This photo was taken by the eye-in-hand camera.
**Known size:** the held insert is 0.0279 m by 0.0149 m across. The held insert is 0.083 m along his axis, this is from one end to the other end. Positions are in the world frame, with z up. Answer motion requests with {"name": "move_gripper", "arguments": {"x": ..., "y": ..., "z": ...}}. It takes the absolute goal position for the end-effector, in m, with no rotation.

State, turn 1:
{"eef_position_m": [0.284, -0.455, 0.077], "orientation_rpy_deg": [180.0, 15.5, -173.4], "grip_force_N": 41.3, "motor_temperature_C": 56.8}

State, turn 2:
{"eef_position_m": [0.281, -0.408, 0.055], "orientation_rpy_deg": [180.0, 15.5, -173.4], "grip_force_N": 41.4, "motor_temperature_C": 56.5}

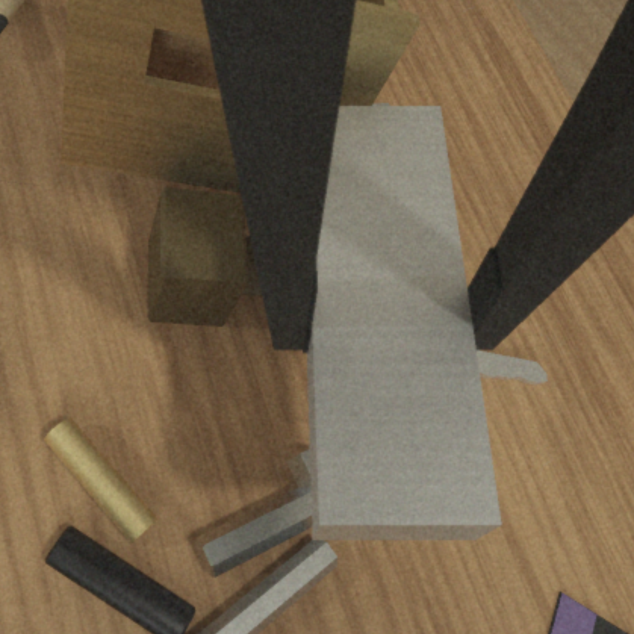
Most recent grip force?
41.4 N
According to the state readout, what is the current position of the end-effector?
[0.281, -0.408, 0.055]
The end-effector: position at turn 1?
[0.284, -0.455, 0.077]
